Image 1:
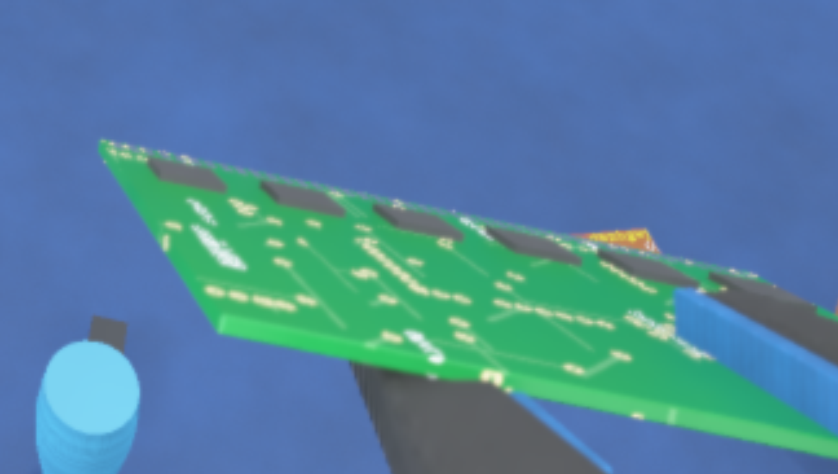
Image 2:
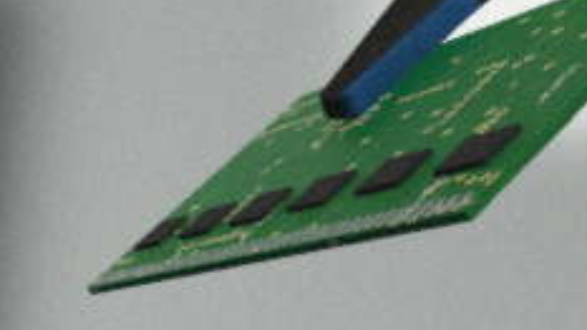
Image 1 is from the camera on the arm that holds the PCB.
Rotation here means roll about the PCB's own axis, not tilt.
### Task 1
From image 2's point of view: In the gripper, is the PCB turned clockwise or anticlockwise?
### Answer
anticlockwise
